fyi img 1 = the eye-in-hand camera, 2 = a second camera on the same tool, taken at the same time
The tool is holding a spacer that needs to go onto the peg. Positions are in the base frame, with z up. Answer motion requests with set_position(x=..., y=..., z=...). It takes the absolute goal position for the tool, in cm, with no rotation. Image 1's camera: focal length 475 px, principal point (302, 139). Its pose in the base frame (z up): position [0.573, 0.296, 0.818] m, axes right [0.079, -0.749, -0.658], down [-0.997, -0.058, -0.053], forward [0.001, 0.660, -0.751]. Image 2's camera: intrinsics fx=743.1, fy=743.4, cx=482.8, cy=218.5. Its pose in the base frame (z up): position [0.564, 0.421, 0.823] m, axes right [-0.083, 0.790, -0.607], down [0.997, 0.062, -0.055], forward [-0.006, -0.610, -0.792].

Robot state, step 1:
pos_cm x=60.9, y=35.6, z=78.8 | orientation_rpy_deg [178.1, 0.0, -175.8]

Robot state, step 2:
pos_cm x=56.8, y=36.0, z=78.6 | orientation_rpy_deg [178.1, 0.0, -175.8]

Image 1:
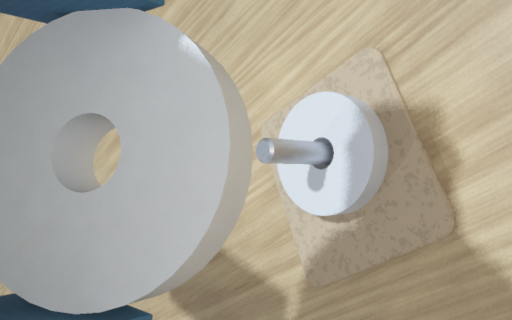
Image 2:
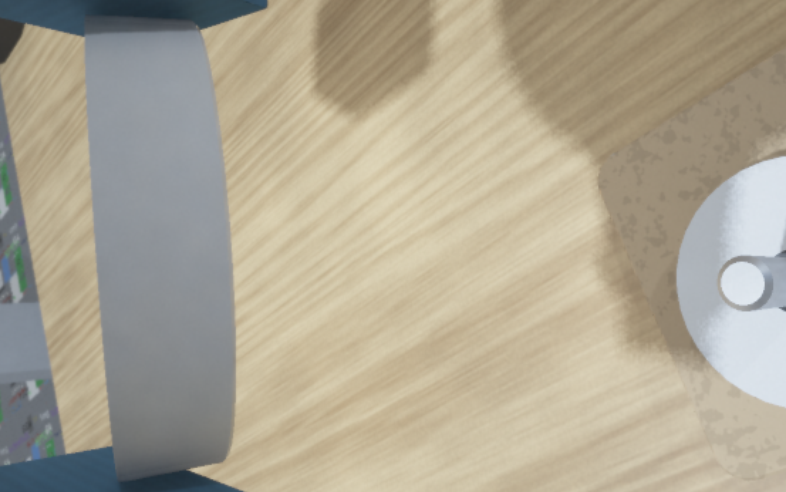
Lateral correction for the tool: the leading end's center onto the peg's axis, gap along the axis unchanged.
set_position(x=56.9, y=39.0, z=78.6)
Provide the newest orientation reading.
[178.1, 0.0, -175.8]
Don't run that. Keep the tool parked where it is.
set_position(x=56.8, y=36.0, z=78.6)
